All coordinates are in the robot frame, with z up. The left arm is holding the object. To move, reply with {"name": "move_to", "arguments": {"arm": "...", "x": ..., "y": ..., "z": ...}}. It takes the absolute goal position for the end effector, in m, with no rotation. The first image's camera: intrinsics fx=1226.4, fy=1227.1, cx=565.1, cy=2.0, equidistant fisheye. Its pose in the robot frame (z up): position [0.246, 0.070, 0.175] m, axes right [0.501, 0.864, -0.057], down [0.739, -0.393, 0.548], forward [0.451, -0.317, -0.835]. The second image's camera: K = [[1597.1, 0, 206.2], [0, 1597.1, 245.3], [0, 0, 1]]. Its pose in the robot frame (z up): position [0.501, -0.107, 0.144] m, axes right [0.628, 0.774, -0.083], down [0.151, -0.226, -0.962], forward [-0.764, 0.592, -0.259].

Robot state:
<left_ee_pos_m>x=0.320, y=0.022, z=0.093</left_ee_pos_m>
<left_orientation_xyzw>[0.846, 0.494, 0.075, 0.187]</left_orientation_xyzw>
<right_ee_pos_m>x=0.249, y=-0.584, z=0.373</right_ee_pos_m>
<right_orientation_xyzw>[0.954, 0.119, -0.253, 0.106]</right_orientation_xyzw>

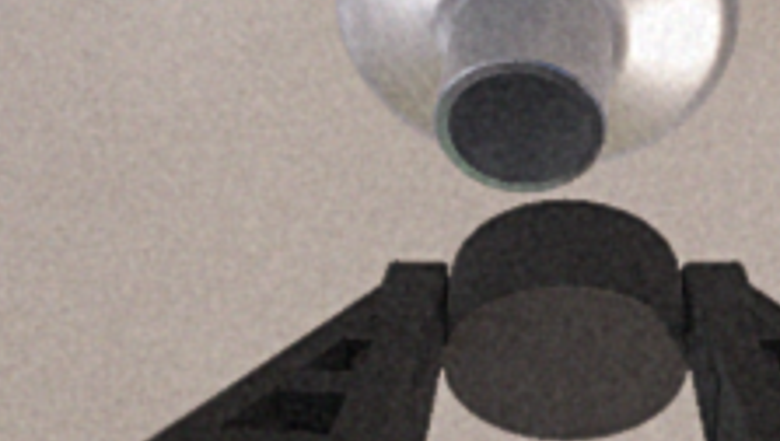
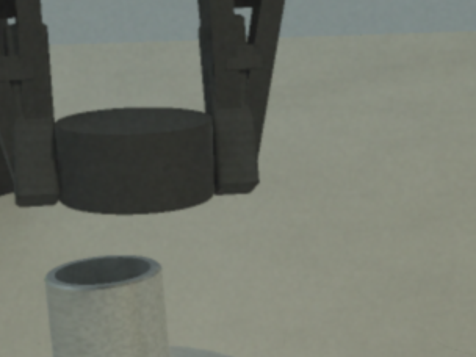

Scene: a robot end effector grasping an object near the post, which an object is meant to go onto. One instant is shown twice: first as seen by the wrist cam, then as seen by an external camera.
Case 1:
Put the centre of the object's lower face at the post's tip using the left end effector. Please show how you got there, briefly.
Now at x=0.320, y=0.022, z=0.093
Move by x=-0.010, y=0.000, z=-0.013
x: 0.320 - 0.010 = 0.310
y: 0.022 + 0.000 = 0.022
z: 0.093 - 0.013 = 0.080
Answer: {"name": "move_to", "arguments": {"arm": "left", "x": 0.310, "y": 0.022, "z": 0.080}}
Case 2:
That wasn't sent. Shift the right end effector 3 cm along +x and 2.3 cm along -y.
{"name": "move_to", "arguments": {"arm": "right", "x": 0.279, "y": -0.607, "z": 0.373}}
